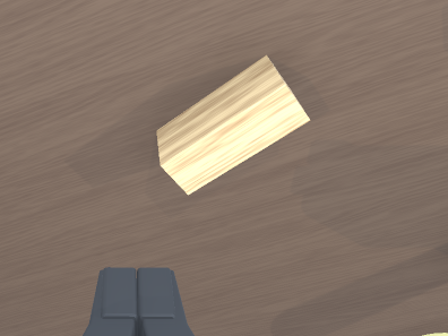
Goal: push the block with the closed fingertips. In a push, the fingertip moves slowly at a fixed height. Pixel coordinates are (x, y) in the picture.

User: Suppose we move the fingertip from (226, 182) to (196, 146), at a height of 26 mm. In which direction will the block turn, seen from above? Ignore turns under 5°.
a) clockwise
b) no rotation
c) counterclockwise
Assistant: a
